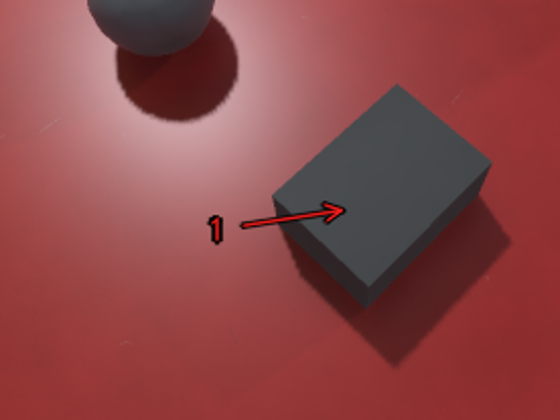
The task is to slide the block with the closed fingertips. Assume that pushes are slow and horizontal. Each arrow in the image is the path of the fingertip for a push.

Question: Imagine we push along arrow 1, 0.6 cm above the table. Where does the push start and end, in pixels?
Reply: From [243, 225] to [341, 210]

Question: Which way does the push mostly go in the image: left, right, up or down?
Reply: right

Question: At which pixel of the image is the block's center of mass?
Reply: [381, 194]

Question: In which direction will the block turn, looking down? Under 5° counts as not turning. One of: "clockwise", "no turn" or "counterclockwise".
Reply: no turn
